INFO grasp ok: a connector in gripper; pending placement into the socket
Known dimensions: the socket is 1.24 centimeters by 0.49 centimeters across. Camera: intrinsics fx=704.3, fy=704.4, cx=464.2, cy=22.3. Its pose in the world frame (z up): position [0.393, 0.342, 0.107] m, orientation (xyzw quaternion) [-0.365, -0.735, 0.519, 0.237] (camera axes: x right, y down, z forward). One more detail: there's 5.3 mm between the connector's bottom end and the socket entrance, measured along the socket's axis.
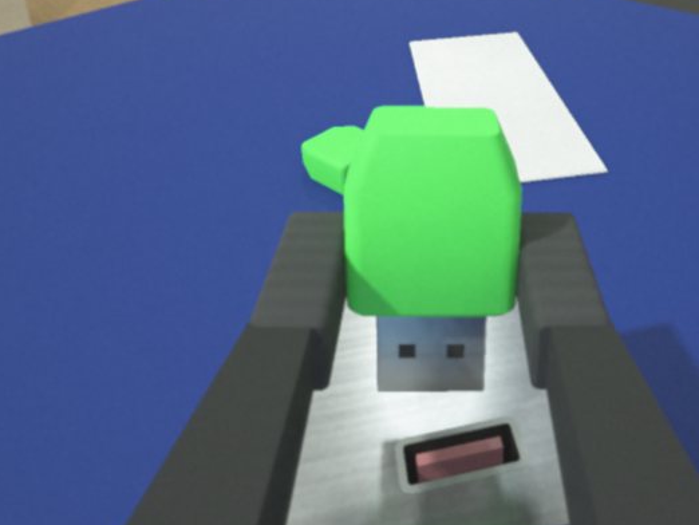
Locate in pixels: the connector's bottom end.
[430, 378]

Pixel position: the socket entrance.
[461, 453]

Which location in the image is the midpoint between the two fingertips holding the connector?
[432, 240]

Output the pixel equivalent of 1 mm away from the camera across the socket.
8.4

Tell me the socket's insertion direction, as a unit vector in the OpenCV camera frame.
[0.03, 0.94, 0.35]

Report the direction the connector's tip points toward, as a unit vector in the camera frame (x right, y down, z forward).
[-0.02, 0.96, 0.28]

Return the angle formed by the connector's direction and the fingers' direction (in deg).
90

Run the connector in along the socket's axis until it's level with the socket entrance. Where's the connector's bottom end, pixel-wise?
[432, 413]

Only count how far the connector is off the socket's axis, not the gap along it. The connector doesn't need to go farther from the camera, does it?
No, it doesn't.

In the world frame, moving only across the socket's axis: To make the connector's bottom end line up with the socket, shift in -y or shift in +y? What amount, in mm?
5.8 mm +y

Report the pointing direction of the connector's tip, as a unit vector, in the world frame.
[0.09, 0.01, -1.00]

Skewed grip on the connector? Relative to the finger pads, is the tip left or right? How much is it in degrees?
0°

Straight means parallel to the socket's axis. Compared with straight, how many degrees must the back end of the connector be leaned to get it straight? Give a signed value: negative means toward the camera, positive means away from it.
-4°

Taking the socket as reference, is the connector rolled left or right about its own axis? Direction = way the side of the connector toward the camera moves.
left

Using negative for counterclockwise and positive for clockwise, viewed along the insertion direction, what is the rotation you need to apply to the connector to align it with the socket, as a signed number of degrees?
-10°

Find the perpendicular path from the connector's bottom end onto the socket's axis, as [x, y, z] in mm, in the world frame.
[2.0, 5.8, 0.0]

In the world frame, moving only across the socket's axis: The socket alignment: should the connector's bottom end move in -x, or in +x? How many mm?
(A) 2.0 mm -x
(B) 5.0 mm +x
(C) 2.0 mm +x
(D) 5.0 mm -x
C
